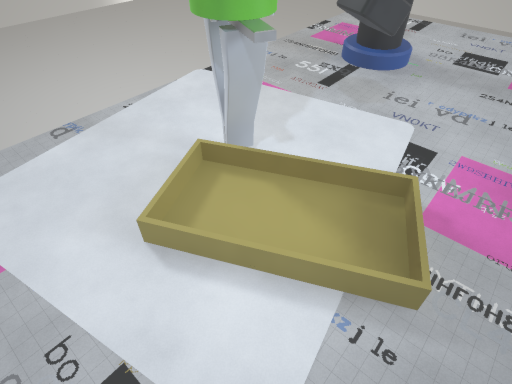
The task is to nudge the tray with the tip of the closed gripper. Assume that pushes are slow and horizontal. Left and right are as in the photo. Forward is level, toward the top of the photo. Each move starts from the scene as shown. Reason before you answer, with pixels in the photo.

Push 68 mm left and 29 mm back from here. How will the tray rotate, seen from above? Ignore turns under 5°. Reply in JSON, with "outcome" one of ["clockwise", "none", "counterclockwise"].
Center of mass: (286, 212)
Path: (238, 145) to (152, 166)
Looking along the push, its line passes 86 mm right of the center of mass.
Pushing on the right turns it counterclockwise.
Answer: {"outcome": "counterclockwise"}

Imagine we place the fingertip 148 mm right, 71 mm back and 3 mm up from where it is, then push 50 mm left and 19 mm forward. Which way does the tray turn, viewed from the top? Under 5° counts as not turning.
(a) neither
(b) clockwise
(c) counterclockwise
Center of mass: (286, 212)
Path: (446, 200) to (368, 182)
Looking along the push, its line passes 48 mm right of the center of mass.
Pushing on the right turns it counterclockwise.
Answer: c

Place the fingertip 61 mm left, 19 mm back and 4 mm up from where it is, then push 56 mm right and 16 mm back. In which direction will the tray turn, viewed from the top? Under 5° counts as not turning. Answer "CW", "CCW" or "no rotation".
Center of mass: (286, 212)
Path: (162, 154) to (229, 167)
Looking along the push, its line passes 31 mm left of the center of mass.
Pushing on the left turns it clockwise.
Answer: CW
